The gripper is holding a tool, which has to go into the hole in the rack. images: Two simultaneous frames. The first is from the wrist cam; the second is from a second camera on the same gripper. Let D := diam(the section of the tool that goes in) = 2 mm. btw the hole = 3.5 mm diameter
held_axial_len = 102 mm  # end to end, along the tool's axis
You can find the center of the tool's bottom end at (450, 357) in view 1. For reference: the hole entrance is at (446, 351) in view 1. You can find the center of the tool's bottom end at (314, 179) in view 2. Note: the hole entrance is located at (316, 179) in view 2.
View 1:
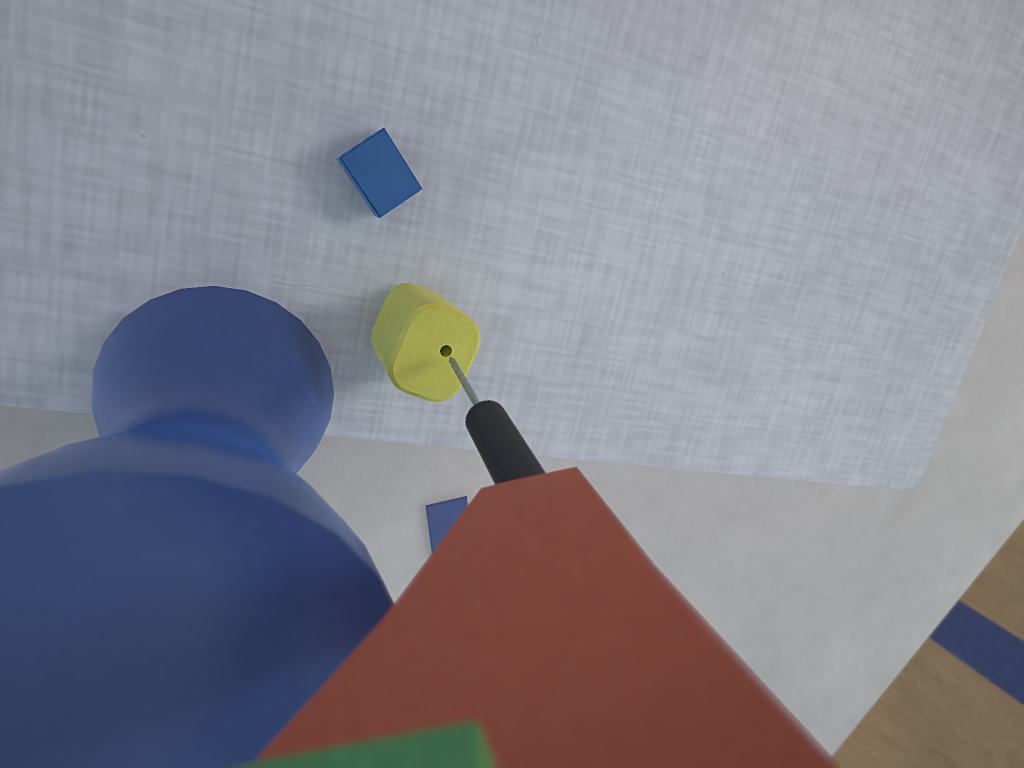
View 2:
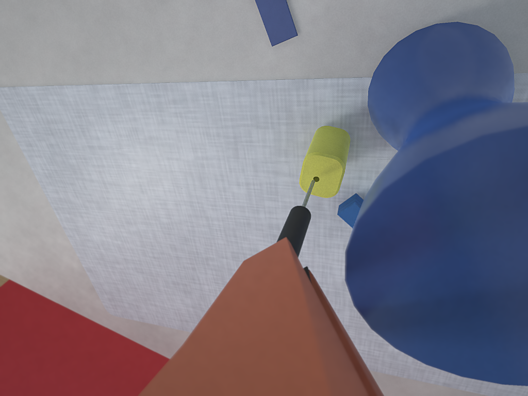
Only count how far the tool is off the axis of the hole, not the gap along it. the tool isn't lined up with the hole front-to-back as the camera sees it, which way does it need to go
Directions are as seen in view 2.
back, away from the camera
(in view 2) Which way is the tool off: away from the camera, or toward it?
toward
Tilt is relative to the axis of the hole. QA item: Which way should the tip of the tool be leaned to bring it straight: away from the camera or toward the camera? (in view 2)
The tip should be leaned 6.1° toward the camera.
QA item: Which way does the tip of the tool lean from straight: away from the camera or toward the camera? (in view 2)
The tip leans 6.1° away from the camera.
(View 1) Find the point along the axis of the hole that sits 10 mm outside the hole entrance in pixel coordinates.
(454, 360)
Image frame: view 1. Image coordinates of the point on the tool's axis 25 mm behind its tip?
(470, 392)
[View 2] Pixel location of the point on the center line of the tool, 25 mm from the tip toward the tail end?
(306, 199)
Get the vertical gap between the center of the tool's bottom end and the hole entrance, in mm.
2.5
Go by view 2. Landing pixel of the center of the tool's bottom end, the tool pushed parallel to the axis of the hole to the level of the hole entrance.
(314, 177)
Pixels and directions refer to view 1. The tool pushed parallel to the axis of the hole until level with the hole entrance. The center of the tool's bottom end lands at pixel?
(448, 355)
